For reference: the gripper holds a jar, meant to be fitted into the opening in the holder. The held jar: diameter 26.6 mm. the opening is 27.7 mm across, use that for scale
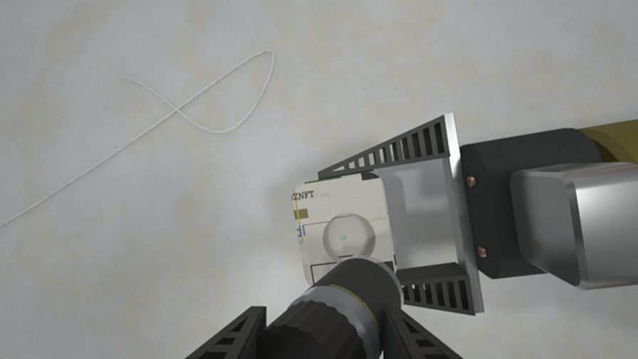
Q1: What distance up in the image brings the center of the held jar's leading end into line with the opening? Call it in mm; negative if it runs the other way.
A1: 6.4
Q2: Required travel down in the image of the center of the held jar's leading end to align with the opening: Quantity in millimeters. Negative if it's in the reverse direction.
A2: -6.4
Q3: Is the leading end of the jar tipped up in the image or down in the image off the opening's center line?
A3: Up
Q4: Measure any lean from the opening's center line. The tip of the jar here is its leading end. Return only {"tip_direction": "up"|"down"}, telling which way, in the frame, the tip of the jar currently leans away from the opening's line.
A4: {"tip_direction": "up"}
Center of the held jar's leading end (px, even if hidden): (367, 289)
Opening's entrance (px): (348, 239)
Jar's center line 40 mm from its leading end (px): (313, 356)
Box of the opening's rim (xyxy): [322, 213, 375, 265]
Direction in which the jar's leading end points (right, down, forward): [0.47, -0.09, 0.88]
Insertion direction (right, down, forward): [0.13, -0.04, 0.99]
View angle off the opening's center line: 14°
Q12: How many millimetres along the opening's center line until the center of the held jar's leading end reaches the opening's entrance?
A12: Hard to tell when looking along the axis: roughly 40 to 57 mm. A side view would help.
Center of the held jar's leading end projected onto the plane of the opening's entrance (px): (364, 252)
